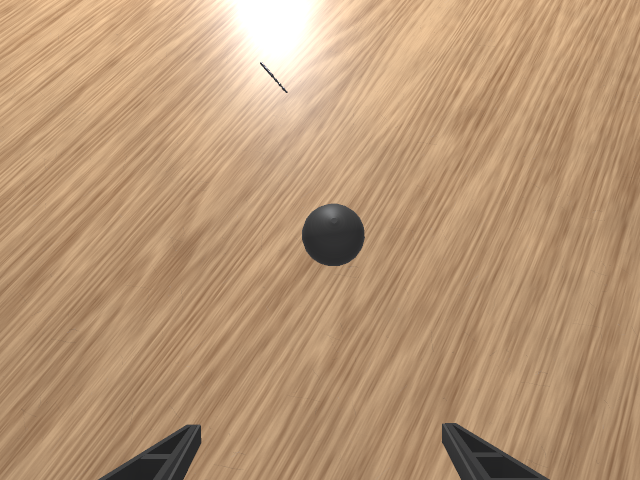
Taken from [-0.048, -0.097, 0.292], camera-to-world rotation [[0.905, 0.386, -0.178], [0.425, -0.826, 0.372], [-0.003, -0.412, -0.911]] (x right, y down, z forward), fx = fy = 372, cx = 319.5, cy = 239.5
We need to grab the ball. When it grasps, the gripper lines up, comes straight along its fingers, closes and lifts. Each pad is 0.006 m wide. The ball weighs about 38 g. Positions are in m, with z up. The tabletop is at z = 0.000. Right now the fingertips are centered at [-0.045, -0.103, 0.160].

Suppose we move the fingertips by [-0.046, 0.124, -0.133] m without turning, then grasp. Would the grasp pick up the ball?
Yes.

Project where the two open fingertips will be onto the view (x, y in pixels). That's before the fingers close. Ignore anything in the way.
[286, 235] and [383, 234]

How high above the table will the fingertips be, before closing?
0.027 m

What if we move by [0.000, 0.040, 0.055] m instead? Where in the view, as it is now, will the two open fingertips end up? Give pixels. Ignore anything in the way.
[226, 264] and [570, 262]

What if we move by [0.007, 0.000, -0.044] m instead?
[246, 435] and [427, 434]

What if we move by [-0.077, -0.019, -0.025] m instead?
[28, 386] and [221, 385]

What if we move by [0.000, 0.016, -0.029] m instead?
[244, 388] and [432, 387]
